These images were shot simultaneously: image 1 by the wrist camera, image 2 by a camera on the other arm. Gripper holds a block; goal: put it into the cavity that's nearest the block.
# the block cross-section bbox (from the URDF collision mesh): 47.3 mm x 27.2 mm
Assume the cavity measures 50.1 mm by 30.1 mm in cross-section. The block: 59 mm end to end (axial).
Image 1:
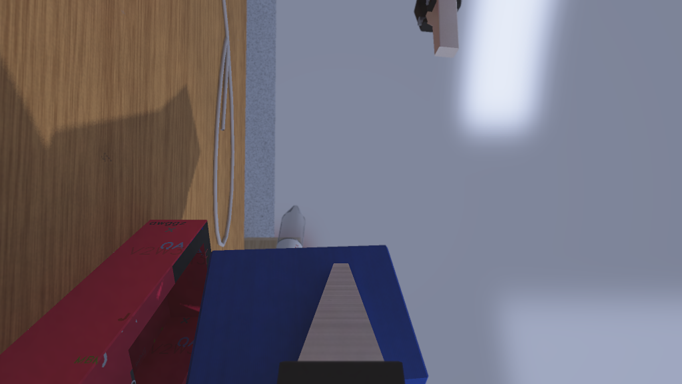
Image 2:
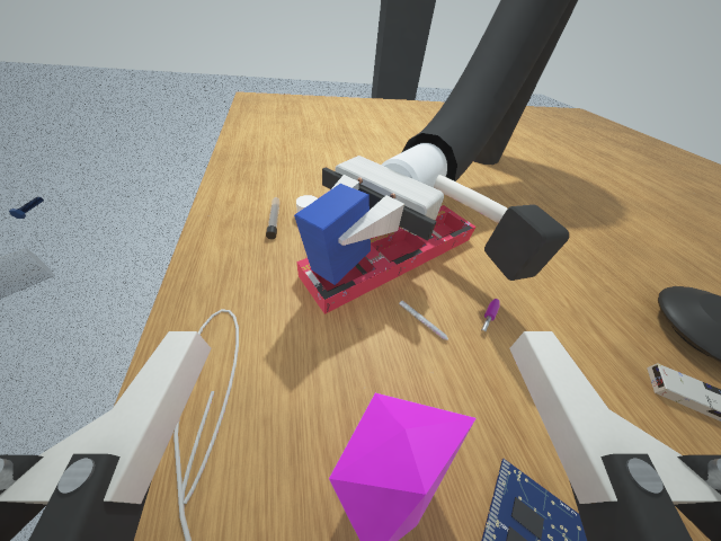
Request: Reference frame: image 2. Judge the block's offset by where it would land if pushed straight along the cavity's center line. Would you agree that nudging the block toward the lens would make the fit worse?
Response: No

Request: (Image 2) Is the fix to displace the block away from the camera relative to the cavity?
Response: No

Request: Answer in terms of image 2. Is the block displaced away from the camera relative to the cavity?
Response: Yes

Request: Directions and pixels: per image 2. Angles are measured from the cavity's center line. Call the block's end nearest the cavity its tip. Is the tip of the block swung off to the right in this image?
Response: Yes.

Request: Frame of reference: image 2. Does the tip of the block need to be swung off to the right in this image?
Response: No.

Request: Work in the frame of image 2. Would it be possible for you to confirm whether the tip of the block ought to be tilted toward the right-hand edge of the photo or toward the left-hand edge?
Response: It ought to be tilted toward the left-hand edge.

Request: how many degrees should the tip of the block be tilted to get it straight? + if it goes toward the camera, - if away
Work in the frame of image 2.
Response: +3°

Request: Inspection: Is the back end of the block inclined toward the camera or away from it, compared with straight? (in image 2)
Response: The back end is inclined 3° toward the camera.

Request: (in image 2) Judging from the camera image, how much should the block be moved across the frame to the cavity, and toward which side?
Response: 2 mm toward the right

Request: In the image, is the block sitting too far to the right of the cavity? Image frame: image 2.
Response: No

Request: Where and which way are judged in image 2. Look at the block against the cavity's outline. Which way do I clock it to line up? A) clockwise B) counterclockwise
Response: A

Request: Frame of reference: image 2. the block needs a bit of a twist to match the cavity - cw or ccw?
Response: cw
